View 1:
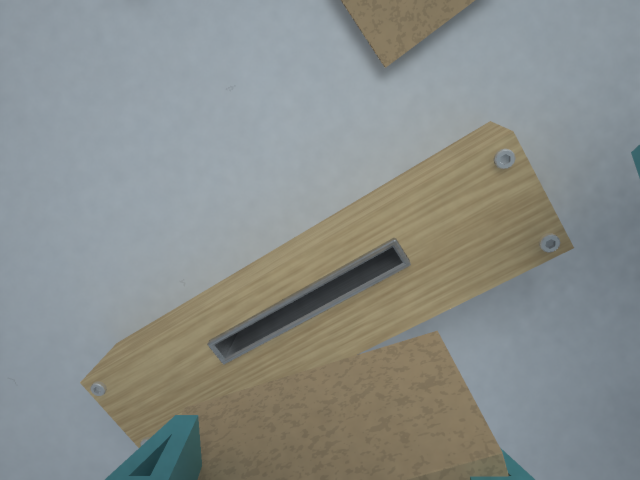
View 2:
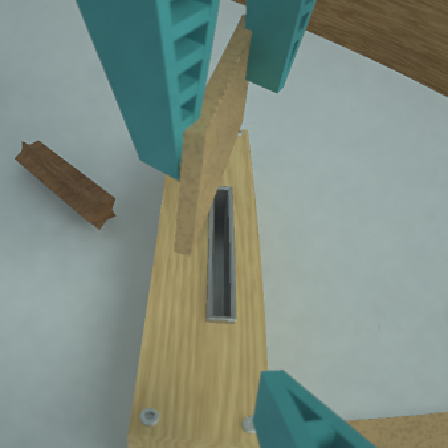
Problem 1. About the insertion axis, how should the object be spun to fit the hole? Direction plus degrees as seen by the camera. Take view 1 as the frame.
CCW 14°
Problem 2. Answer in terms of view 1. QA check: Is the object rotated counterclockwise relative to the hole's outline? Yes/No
No
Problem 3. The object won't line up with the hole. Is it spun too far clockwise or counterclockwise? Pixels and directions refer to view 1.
It's spun 14° too far clockwise.
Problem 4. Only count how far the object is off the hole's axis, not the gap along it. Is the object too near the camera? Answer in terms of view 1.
No
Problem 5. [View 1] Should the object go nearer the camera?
Yes
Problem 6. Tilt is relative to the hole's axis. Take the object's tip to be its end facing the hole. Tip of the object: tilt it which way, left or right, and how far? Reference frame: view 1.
5° to the right
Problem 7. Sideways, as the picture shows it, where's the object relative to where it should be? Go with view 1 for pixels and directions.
Too far right
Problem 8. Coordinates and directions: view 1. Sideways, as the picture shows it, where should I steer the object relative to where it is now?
Further left
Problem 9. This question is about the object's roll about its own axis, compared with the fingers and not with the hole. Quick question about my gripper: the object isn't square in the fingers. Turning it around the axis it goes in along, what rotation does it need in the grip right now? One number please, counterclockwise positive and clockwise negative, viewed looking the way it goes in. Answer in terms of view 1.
-19°
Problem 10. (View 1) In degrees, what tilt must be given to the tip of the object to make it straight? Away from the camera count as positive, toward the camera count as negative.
-6°
